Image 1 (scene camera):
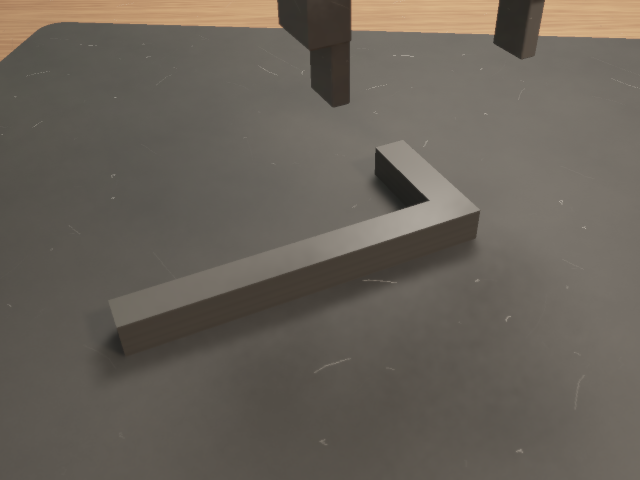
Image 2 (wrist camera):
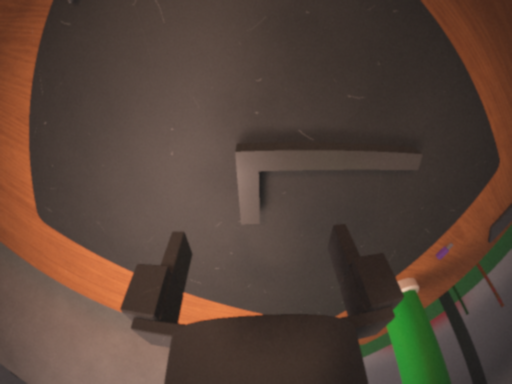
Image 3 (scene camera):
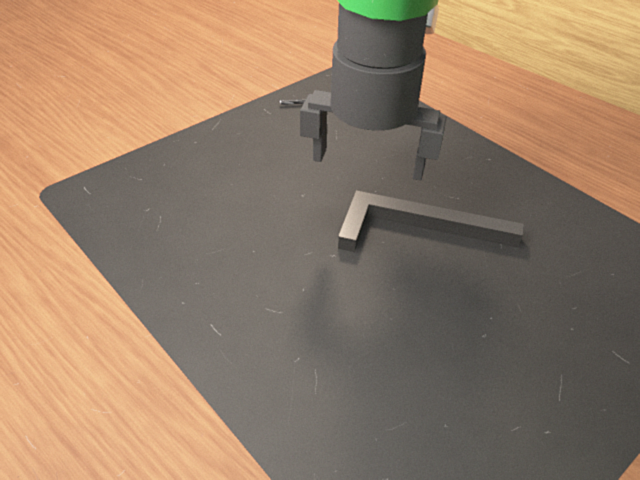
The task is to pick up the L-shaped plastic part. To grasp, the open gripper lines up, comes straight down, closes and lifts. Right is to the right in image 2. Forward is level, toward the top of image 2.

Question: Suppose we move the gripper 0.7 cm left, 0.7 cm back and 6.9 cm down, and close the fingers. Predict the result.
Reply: It's held firmly, and lifts cleanly.

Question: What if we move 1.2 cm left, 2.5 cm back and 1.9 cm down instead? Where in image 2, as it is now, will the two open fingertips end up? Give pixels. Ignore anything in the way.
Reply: [185, 247] and [298, 243]

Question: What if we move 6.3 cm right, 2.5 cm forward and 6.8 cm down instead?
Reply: [287, 152] and [379, 151]

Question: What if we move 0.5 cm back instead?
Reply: [190, 248] and [328, 242]

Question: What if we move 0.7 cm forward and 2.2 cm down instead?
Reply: [194, 209] and [322, 203]

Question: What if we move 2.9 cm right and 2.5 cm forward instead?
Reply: [237, 208] and [386, 199]

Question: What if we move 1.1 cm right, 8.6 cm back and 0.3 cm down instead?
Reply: [224, 306] and [316, 301]

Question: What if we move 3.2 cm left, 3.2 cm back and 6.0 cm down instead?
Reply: [176, 217] and [266, 214]

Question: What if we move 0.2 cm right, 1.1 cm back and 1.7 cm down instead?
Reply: [200, 235] and [321, 230]
